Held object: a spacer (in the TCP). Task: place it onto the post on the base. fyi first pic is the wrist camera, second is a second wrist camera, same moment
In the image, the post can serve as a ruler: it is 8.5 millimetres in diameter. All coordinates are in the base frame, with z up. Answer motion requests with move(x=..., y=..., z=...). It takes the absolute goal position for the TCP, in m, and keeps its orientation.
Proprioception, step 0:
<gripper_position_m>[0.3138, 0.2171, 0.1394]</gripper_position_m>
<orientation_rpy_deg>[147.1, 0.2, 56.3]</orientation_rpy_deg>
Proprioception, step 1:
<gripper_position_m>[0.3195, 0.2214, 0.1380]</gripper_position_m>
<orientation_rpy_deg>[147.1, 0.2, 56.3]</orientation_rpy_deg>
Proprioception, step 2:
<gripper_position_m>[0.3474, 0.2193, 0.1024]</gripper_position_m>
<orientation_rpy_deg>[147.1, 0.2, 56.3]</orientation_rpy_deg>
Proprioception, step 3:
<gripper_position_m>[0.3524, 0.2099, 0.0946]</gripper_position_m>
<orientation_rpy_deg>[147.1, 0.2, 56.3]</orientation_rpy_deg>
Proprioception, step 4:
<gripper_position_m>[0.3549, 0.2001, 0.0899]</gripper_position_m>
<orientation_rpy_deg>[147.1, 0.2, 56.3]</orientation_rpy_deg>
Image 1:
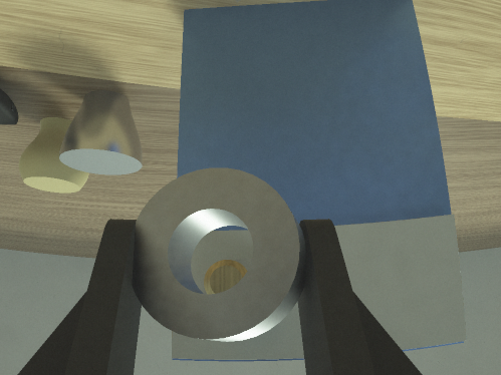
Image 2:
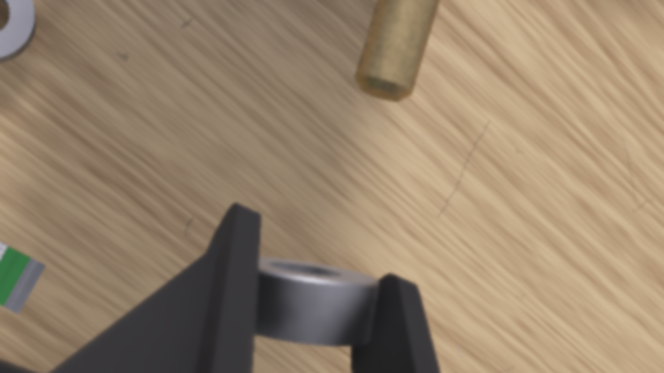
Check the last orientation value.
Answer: [147.1, 0.2, 56.3]
